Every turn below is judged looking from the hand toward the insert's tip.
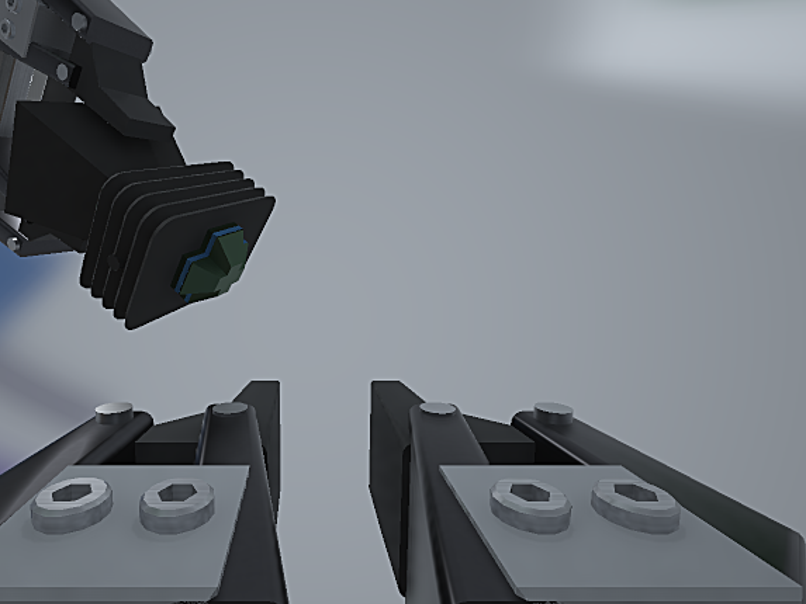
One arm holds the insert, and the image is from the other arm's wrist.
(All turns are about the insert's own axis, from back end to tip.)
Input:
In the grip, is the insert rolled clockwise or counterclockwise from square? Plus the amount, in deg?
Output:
Clockwise, 9°
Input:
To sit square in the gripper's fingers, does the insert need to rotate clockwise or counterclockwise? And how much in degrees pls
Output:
Counterclockwise, 9°
